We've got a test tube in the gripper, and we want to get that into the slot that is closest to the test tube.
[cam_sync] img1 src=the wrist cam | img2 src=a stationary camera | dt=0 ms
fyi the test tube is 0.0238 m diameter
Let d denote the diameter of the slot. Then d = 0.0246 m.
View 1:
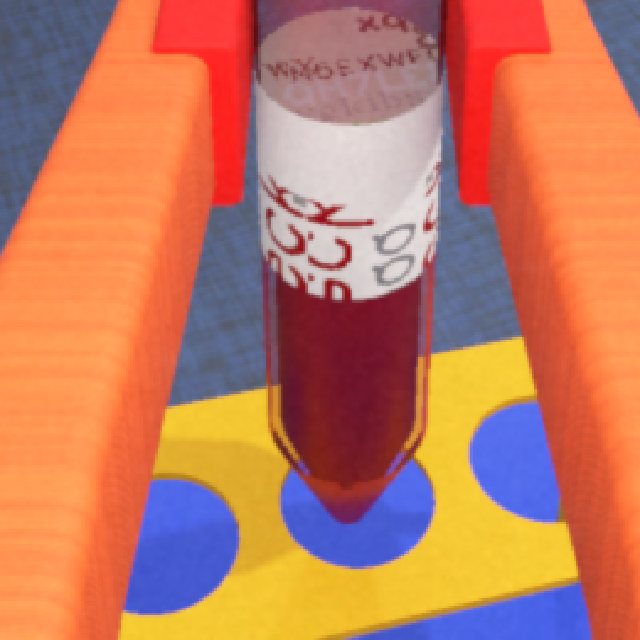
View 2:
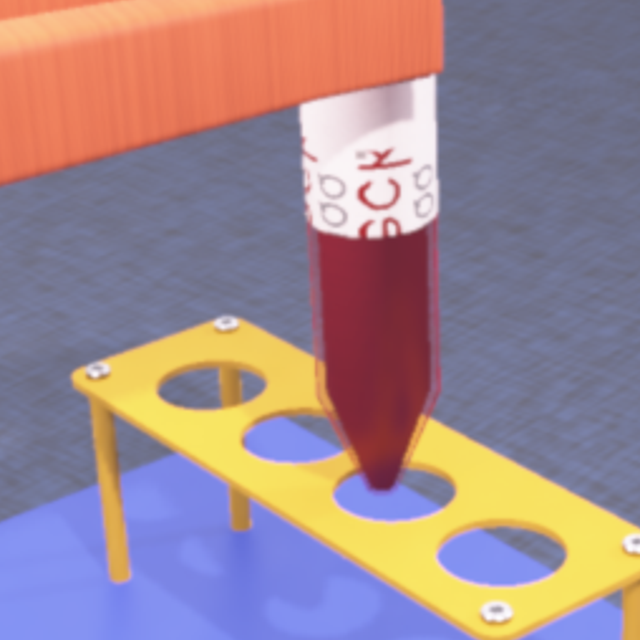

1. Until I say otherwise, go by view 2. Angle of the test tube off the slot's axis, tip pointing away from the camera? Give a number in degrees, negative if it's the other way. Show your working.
If it were straight, the test tube would be seen about 61° from end-on
It's seen about 61° from end-on
Its top leans 61 - 61 = 0°
Answer: 0

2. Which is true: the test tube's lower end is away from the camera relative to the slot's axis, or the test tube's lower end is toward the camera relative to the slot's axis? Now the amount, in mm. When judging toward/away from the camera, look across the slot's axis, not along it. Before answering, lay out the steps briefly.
View 2: tip at (382, 488), slot at (394, 490)
View 1: tip at (347, 507), slot at (357, 497)
Let g be the gap along the axis, d the offset away from view 2's camera, and s the offset to the right in view 2
s ≈ -2.5 mm
In view 2 it looks 0.4 mm out along the axis: 0.87 g + 0.49 d = 0.4
In view 1 it looks -1.5 mm across the axis (right is positive): -0.92 d + 0.39 s = -1.5
Solving: g = 0.1 mm, d = 0.6 mm
Answer: away, 0.6 mm

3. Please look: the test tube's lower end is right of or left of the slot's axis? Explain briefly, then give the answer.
Tip at (382, 488), slot at (394, 490)
Gap along the axis ≈ 0.1 mm
Pushed straight in, it lands at (382, 489)
Its miss has a component of 12.5 px left
Scale that way ≈ 5.09 px/mm
Offset = 12.5 / 5.09 = 2.5 mm
Answer: left
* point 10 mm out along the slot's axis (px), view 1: (357, 455)
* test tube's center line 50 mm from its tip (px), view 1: (348, 276)
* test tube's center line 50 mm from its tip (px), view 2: (373, 252)
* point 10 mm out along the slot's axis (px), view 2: (393, 445)
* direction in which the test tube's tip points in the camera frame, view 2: [0.05, 0.87, 0.49]
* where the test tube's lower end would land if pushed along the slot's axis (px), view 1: (347, 508)

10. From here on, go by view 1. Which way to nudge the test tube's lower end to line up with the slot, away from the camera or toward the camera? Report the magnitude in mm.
away, 2.0 mm

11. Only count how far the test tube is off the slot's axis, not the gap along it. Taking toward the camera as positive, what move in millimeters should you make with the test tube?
-2.0 mm
